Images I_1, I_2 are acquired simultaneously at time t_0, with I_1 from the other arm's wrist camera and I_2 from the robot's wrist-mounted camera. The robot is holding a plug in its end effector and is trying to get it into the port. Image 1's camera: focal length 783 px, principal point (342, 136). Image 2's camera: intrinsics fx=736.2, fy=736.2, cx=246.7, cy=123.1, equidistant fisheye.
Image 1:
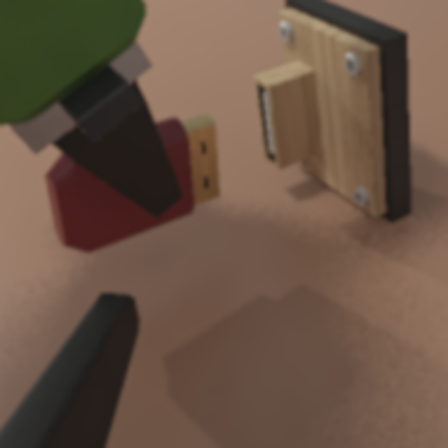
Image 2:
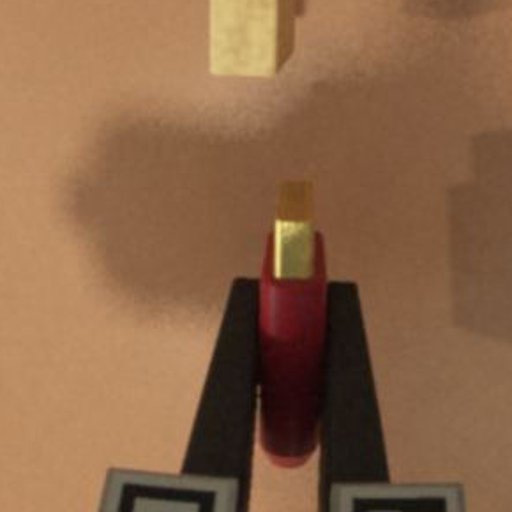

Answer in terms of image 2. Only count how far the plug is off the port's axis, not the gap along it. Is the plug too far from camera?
No
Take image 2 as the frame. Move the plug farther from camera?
Yes
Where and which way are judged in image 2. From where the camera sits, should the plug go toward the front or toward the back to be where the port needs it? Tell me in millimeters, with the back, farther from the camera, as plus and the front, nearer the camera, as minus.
+1.6 mm
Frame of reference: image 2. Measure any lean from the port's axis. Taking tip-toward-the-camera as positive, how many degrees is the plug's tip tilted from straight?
-3 degrees
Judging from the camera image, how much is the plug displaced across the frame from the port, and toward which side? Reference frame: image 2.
7.4 mm toward the right
